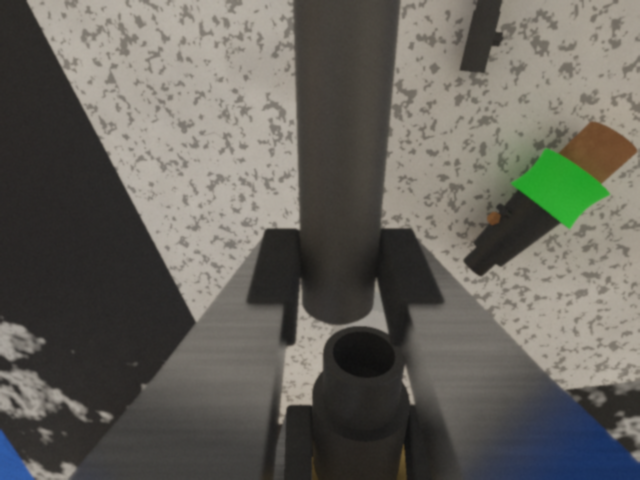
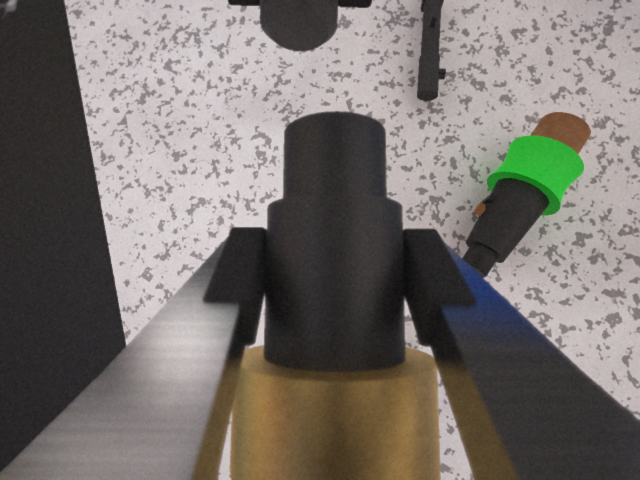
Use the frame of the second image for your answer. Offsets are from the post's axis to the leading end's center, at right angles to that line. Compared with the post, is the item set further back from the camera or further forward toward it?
Further back
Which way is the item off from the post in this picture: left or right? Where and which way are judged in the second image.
right
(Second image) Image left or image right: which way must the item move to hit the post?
Image left
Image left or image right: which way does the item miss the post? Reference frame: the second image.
Image right
